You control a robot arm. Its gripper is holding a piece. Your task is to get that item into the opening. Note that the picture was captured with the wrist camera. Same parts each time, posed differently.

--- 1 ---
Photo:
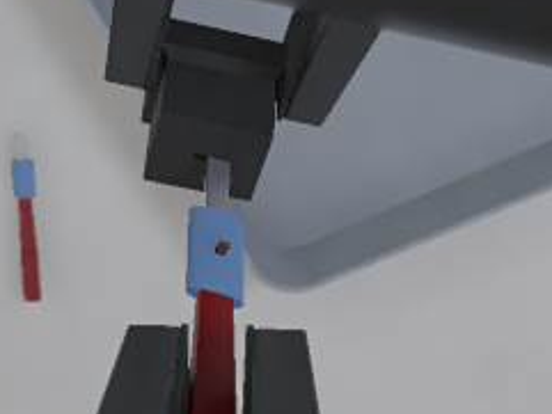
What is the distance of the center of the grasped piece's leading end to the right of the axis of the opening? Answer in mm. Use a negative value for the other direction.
1.7
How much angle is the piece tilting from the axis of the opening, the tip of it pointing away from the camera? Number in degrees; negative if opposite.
0
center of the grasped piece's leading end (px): (218, 160)
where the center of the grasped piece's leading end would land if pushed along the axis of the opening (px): (218, 159)

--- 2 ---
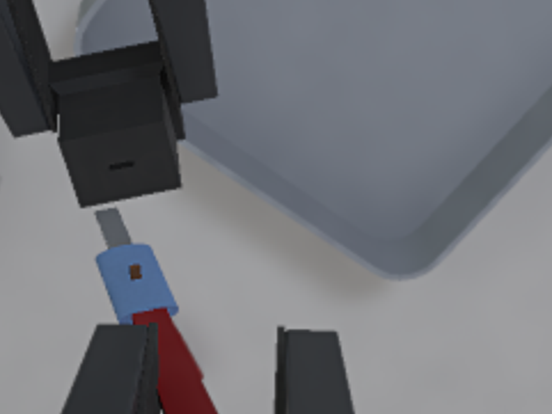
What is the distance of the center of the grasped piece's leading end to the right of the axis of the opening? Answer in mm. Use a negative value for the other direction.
-2.8
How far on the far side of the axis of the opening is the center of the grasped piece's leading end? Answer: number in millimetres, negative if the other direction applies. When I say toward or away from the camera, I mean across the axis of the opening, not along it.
-0.3
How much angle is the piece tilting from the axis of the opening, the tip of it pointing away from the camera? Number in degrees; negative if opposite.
7
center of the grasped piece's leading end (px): (105, 210)
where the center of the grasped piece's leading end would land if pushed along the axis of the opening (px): (104, 164)

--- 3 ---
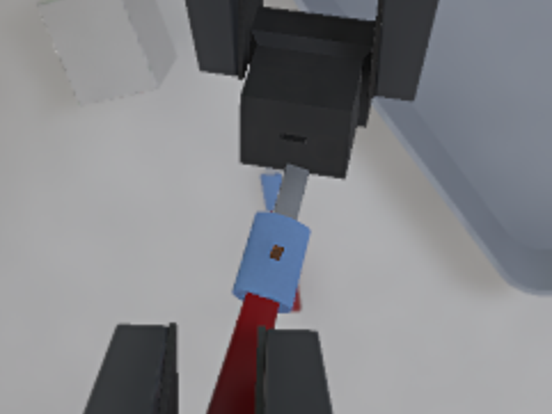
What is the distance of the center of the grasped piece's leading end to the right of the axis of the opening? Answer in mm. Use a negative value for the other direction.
1.9
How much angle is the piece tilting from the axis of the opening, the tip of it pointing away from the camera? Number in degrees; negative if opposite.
1
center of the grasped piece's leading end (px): (298, 168)
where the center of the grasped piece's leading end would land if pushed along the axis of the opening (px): (305, 140)

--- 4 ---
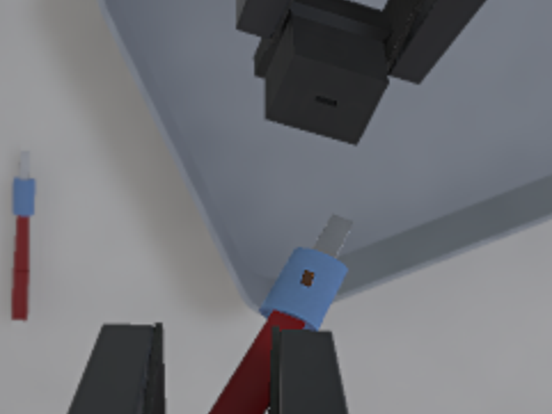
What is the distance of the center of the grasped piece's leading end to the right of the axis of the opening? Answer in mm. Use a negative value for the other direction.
0.8
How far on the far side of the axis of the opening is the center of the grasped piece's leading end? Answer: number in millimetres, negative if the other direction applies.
3.0
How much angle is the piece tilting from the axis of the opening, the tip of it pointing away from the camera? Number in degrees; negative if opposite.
10
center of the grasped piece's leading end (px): (342, 219)
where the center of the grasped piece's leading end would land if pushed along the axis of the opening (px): (332, 114)

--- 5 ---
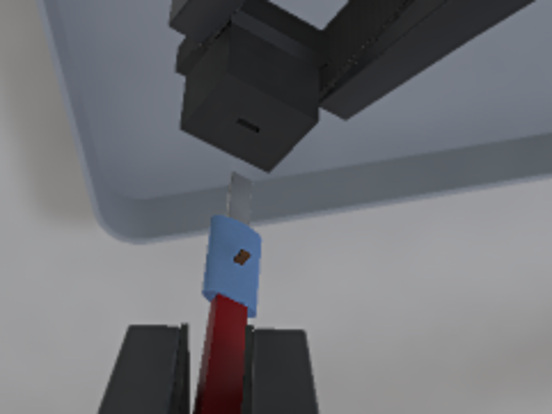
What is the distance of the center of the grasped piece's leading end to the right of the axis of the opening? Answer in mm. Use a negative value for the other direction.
-0.6
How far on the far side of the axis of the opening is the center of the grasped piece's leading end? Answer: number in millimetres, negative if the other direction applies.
1.3
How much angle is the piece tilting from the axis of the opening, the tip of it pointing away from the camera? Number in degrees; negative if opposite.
6
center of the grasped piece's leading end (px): (241, 177)
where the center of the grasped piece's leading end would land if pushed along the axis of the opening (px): (244, 131)

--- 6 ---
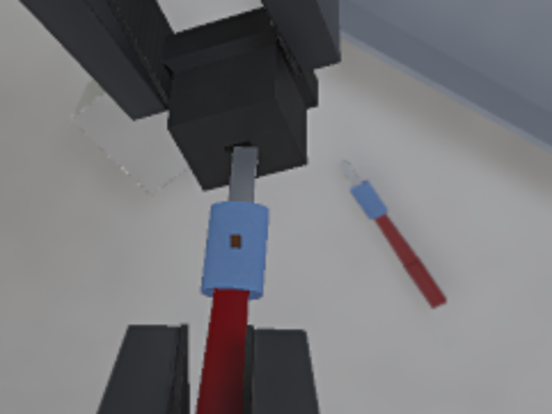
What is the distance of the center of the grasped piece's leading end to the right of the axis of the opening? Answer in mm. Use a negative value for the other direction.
1.3
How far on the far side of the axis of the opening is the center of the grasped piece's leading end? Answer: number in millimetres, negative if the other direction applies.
-0.4
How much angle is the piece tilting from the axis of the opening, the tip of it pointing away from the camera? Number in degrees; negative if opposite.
-4
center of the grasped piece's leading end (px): (245, 148)
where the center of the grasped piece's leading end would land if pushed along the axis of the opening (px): (246, 145)

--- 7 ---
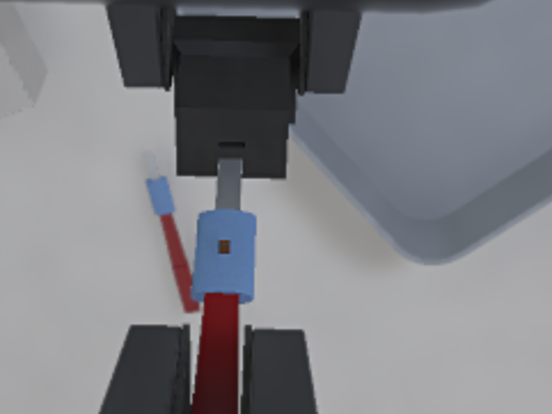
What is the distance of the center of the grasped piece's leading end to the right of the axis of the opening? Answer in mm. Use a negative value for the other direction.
0.0
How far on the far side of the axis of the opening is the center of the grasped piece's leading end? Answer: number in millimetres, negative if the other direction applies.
0.0
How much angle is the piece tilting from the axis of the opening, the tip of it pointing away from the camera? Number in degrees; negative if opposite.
0
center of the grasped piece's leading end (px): (230, 160)
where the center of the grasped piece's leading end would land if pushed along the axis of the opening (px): (231, 144)

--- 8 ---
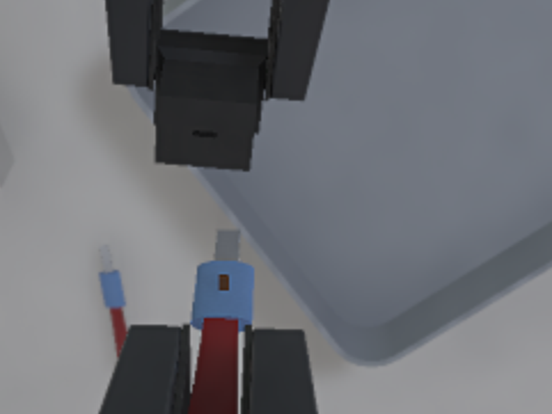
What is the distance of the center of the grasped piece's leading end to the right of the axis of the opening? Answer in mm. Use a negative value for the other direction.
5.5
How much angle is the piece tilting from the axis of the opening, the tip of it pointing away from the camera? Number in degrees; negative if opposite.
10
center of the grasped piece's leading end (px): (228, 231)
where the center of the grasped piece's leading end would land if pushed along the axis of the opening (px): (235, 136)
